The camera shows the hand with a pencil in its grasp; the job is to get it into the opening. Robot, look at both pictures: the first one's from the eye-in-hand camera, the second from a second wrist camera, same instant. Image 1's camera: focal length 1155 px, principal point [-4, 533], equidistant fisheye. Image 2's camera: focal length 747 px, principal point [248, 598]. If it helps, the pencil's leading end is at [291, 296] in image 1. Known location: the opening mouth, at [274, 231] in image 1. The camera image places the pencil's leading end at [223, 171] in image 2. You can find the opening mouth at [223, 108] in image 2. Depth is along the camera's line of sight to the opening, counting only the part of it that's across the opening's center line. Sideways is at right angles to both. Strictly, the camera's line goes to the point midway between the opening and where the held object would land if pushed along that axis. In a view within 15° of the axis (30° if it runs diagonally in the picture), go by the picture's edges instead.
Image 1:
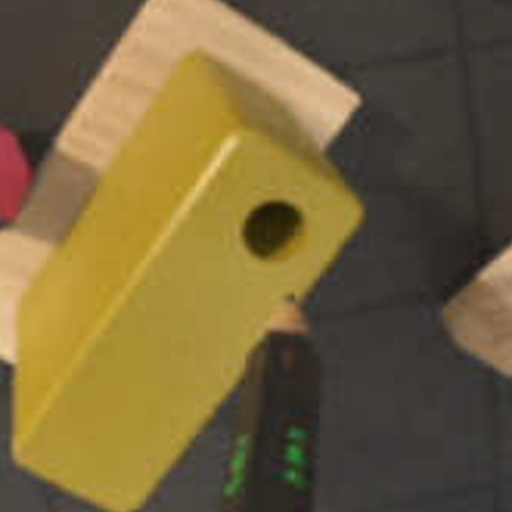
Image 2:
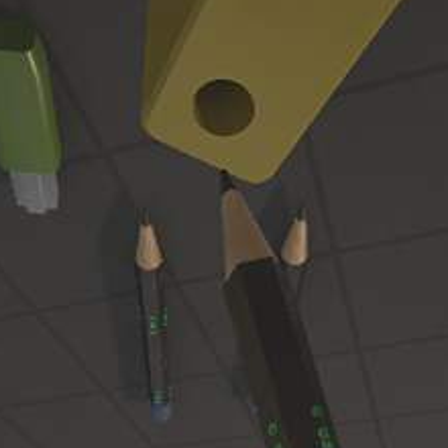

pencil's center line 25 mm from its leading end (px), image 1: [283, 374]
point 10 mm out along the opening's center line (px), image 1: [287, 255]
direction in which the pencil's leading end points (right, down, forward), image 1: [0.26, -0.57, 0.78]
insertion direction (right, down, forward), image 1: [0.02, -0.58, 0.81]
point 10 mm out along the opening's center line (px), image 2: [222, 156]
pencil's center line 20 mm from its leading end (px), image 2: [253, 274]
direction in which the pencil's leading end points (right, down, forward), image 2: [-0.23, -0.93, 0.28]
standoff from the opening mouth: 17 mm
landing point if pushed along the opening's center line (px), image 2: [224, 88]
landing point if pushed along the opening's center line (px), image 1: [270, 253]
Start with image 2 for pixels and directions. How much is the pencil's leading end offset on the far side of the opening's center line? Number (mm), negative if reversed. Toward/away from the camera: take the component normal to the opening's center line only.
-4
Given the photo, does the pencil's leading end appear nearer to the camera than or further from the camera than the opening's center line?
nearer
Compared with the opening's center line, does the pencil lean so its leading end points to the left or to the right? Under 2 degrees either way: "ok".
left
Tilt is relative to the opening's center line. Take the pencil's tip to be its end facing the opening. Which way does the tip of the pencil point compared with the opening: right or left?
Left
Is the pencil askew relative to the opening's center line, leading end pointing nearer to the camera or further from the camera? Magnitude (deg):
1 degree further
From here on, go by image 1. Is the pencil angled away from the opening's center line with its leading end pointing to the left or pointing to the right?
right
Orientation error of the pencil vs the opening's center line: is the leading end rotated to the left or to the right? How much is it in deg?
12 degrees right
